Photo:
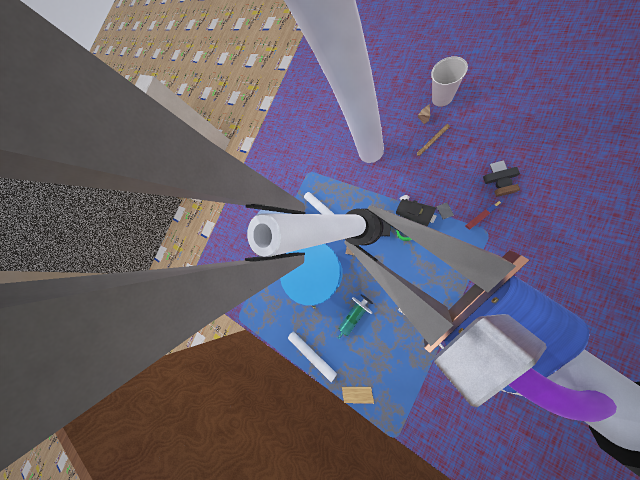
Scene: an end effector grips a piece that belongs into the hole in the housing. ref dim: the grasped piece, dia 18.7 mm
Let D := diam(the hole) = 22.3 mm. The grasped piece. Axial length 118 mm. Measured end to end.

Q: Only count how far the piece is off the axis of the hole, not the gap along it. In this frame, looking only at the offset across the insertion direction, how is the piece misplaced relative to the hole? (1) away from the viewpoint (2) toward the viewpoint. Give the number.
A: 2

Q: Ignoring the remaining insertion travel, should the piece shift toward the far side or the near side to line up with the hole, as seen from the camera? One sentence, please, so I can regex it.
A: It should shift toward the far side.
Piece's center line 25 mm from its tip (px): (344, 226)
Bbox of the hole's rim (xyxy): [345, 215, 368, 238]
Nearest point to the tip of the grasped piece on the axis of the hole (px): (352, 227)

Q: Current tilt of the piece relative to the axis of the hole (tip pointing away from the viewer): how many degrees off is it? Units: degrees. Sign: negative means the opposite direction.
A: 1

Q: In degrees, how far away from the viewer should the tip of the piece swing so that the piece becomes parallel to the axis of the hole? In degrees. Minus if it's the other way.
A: -1

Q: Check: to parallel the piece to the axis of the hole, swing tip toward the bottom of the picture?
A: Yes

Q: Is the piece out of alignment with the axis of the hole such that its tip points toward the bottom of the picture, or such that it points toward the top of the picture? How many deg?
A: 2 degrees up
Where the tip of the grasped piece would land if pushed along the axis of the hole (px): (359, 225)
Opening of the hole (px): (356, 227)
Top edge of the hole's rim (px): (357, 215)
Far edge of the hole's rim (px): (345, 226)
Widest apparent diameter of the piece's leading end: 21 px
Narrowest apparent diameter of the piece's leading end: 20 px
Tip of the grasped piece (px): (355, 225)

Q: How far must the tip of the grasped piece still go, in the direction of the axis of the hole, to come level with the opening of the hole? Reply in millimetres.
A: Can't tell exactly at this size: probably 0 to 23 mm. A closer look would settle it.
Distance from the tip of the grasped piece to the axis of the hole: 2.9 mm
